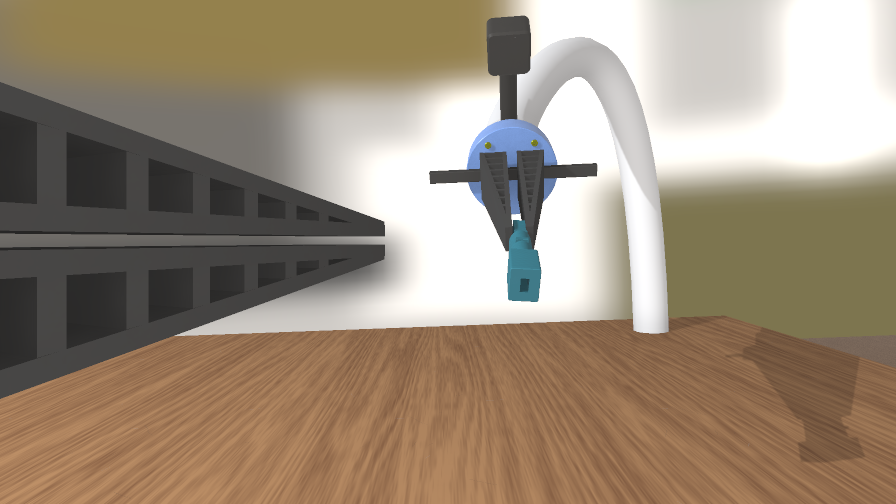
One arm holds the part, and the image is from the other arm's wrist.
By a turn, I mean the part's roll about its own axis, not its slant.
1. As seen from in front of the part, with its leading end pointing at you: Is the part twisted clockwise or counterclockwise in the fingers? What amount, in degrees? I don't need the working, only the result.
clockwise, 5°
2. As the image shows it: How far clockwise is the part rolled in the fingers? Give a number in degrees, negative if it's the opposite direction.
5
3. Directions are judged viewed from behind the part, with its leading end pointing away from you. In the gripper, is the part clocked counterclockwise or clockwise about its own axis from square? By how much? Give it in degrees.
counterclockwise, 5°
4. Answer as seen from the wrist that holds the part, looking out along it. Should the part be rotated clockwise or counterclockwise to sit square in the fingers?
clockwise
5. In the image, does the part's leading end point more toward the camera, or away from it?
toward
